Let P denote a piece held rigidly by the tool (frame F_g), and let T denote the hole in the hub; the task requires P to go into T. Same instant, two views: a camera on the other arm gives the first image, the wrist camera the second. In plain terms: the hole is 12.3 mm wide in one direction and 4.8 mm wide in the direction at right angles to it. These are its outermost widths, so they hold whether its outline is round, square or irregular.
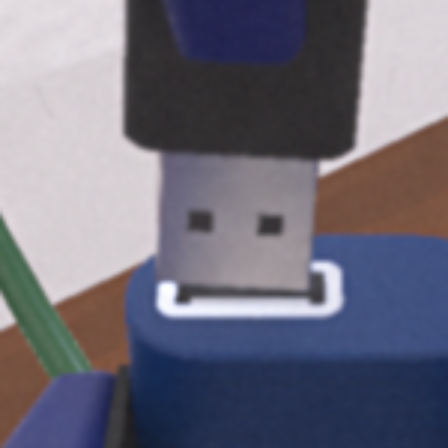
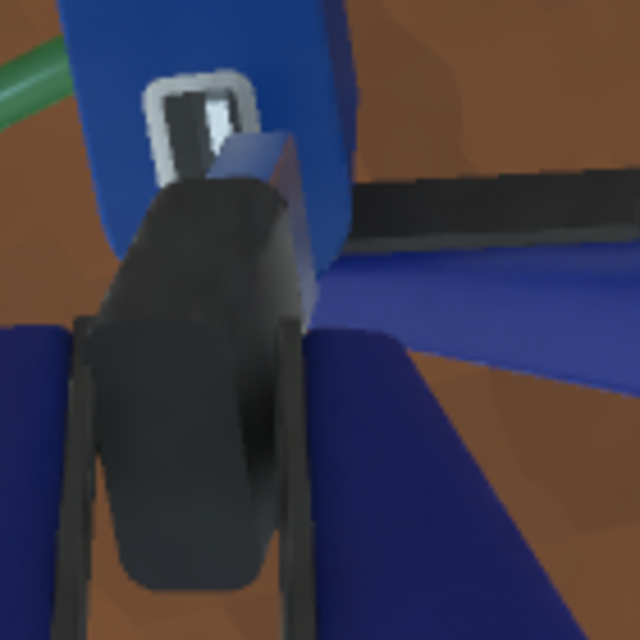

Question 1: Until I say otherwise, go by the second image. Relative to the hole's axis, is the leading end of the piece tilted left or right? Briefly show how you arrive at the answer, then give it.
Leading end at [272, 216]
30 mm back along its center line: [172, 458]
If it were straight, that would be at [242, 488]
The difference has a component of 72.4 px left
At about 18.51 px/mm, that's 72.4 / 18.51 = 3.9 mm
Its rear end leans asin(3.9 / 30) = 7° that way, so its leading end points right
Final answer: Right

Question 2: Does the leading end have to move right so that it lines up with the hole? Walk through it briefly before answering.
Leading end at [272, 216], hole at [212, 174]
Gap along the axis ≈ 4.4 mm
Pushed straight in, it lands at [276, 183]
Its miss has a component of 64.4 px right
Scale that way ≈ 15.37 px/mm
Offset = 64.4 / 15.37 = 4.2 mm
Final answer: No

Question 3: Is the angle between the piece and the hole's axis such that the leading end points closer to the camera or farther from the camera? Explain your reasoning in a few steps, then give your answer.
Leading end at [272, 216]
30 mm back along its center line: [172, 458]
If it were straight, that would be at [242, 488]
The difference has a component of 16.8 px closer to the camera
At about 15.24 px/mm, that's 16.8 / 15.24 = 1.1 mm
Its rear end leans asin(1.1 / 30) = 2° that way, so its leading end points farther from the camera
Final answer: Farther

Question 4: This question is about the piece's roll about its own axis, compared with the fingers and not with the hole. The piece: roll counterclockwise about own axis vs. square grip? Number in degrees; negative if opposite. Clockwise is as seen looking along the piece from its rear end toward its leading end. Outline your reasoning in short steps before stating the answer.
Across its leading end, its midline runs from [238, 218] to [307, 214]
Square in the fingers, that would run from [237, 213] to [307, 220]
So it's rolled about 9° counterclockwise
Final answer: 9

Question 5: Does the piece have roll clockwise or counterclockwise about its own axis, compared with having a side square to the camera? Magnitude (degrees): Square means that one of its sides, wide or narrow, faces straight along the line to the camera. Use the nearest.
Counterclockwise, 28 degrees

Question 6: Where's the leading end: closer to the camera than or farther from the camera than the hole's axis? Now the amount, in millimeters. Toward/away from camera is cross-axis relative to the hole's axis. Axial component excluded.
0.0 mm

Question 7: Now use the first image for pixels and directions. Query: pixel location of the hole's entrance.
[250, 288]

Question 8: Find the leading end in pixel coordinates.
[233, 274]

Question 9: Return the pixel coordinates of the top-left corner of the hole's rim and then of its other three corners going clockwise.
[176, 271], [326, 271], [326, 306], [172, 307]

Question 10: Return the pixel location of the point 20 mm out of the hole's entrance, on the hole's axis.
[243, 73]

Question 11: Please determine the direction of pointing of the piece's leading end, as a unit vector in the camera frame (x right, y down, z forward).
[-0.06, 0.86, 0.50]

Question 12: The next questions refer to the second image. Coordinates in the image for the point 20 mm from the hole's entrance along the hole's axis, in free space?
[187, 336]

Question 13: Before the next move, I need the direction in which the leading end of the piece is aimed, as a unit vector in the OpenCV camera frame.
[0.22, -0.42, 0.88]

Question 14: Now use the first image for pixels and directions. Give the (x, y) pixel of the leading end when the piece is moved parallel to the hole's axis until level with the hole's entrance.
[235, 319]

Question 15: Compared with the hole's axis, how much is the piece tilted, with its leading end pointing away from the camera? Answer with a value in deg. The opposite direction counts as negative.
-6

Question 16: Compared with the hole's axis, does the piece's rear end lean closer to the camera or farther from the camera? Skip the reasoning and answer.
Farther
